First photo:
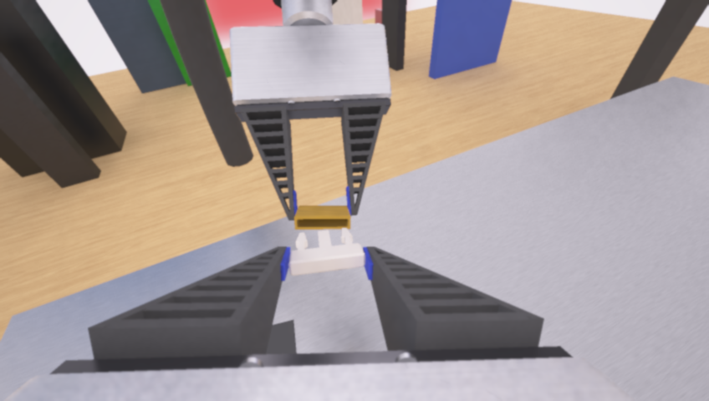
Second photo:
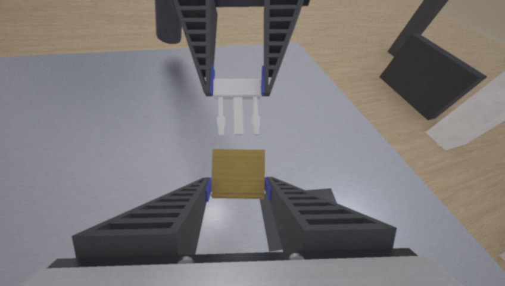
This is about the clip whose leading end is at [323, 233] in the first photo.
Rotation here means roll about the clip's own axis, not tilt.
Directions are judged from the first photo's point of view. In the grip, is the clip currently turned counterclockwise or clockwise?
counterclockwise

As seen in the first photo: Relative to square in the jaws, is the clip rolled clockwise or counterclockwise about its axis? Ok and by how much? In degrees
counterclockwise, 6°
